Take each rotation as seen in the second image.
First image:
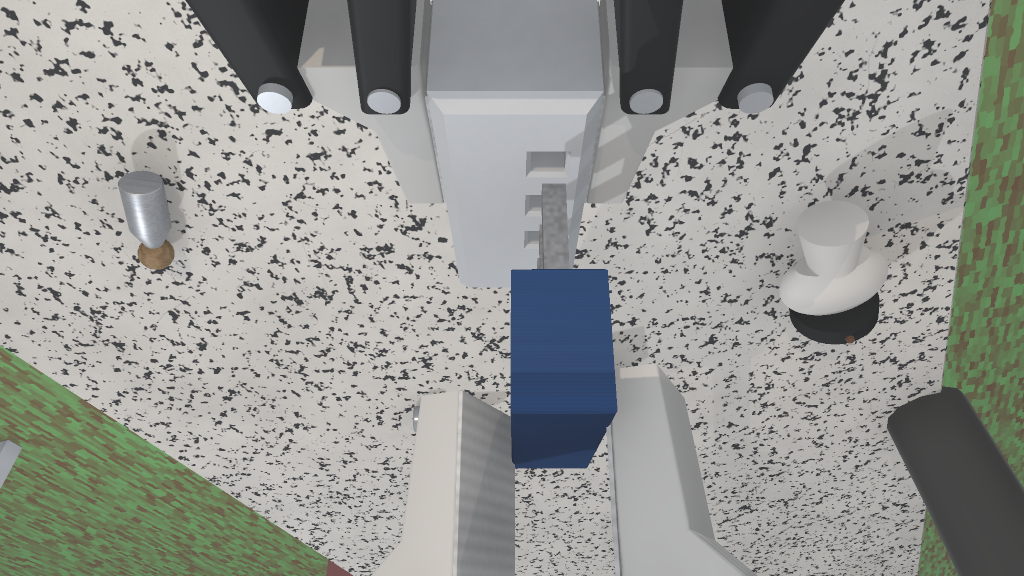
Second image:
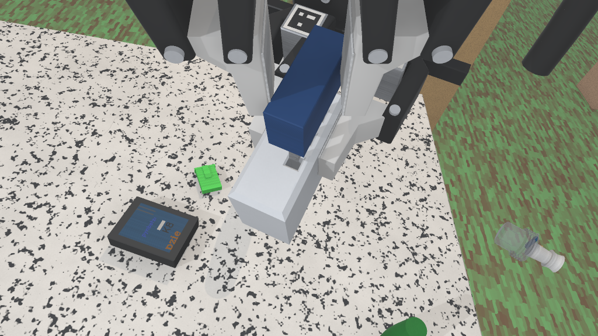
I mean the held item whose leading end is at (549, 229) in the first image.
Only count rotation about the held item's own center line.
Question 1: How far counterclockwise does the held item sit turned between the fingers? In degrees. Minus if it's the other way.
-24

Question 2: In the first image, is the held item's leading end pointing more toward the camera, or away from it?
Away

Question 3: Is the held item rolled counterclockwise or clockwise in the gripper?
Clockwise
